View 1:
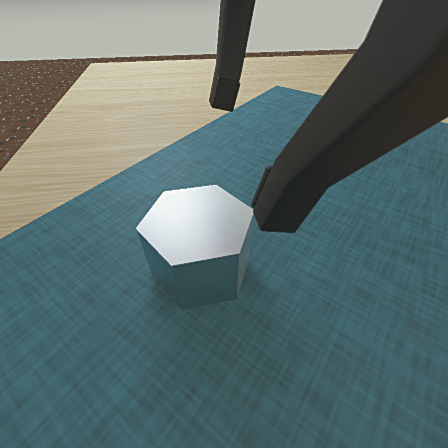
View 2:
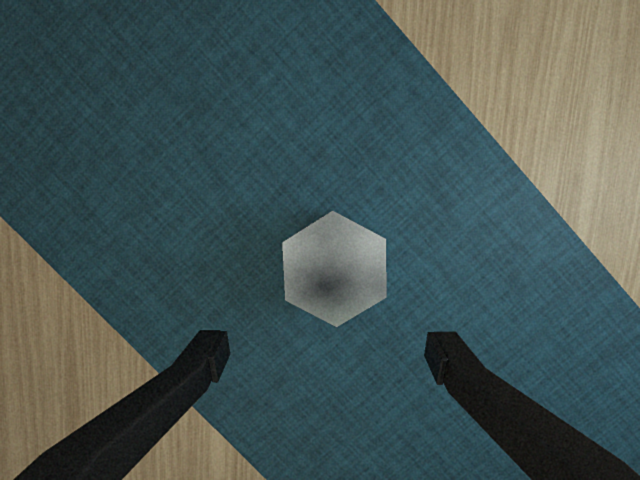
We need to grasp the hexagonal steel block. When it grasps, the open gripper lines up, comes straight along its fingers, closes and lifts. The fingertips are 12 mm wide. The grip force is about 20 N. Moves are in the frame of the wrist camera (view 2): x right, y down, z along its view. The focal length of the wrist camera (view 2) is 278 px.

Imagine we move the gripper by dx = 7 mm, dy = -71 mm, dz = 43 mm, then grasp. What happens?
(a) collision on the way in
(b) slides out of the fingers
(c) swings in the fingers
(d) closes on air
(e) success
d

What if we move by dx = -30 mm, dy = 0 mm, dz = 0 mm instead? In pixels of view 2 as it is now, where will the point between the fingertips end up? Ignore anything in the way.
(253, 342)

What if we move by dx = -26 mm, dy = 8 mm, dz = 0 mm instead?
(263, 361)

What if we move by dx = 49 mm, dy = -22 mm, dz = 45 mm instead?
(411, 274)

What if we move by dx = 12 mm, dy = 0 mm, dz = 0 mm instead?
(356, 342)

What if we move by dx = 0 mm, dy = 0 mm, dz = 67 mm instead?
(324, 304)

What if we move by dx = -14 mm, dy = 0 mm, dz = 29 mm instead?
(296, 321)

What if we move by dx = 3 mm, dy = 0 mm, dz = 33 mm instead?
(330, 319)
